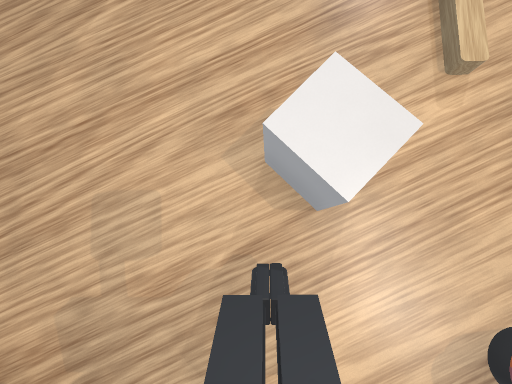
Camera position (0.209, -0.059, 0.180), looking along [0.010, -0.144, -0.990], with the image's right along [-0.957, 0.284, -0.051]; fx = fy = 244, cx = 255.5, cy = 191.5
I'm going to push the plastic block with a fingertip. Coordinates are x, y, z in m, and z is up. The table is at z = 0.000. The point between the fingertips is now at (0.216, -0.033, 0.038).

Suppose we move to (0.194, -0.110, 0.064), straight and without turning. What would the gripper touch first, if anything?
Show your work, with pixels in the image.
Path of the gripper's tip: (269, 274) to (268, 119)
Height above the table: 0.038 m to 0.064 m
After 0.064 m, a finger hits the plastic block at (281, 145).
Answer: The plastic block
